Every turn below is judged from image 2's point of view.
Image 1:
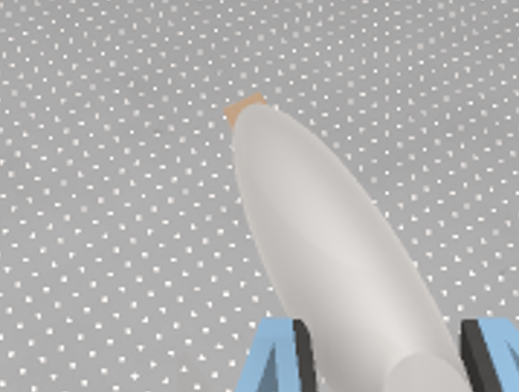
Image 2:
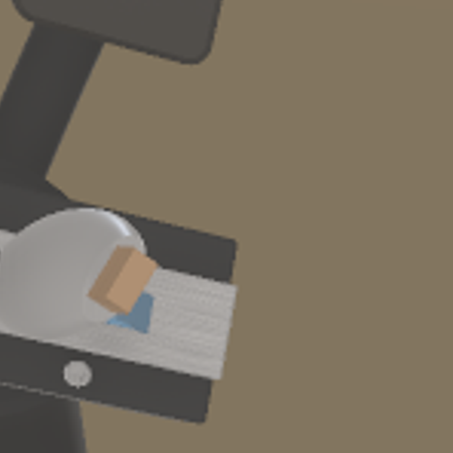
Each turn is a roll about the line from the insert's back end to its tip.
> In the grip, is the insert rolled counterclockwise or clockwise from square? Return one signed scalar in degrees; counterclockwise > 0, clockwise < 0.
-21
